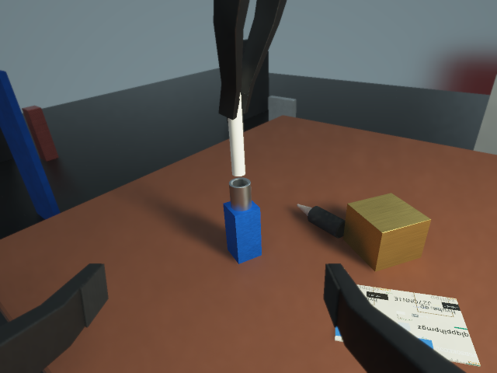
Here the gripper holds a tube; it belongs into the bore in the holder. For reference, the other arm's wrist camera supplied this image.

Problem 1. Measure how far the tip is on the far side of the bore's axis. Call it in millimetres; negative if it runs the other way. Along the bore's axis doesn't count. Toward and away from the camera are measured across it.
-1
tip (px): x=238, y=173
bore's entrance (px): x=239, y=182
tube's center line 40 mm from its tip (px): x=235, y=124
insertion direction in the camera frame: [0.04, 0.87, 0.49]
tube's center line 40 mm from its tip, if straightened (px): x=235, y=124
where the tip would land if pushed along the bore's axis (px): x=239, y=182
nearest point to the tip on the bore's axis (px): x=239, y=173
